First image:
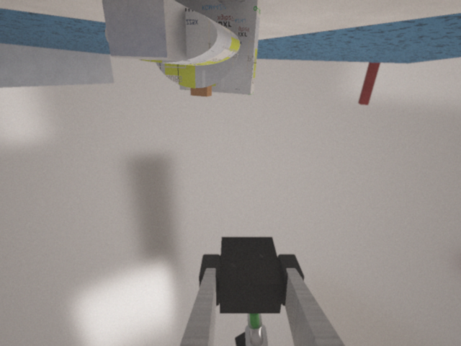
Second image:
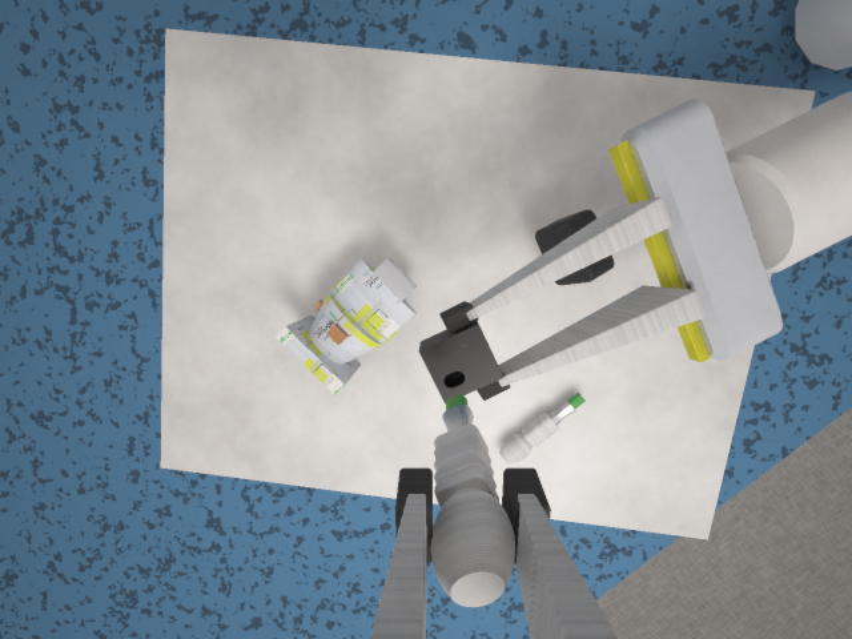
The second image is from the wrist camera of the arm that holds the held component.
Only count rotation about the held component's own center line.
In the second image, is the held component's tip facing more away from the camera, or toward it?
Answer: away
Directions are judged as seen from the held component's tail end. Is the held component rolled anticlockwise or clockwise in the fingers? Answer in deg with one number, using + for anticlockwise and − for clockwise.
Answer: +26
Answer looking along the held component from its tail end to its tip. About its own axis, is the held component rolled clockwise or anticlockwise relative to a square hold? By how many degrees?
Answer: anticlockwise, 26°
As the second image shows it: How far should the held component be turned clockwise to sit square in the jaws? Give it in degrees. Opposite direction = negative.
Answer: +26
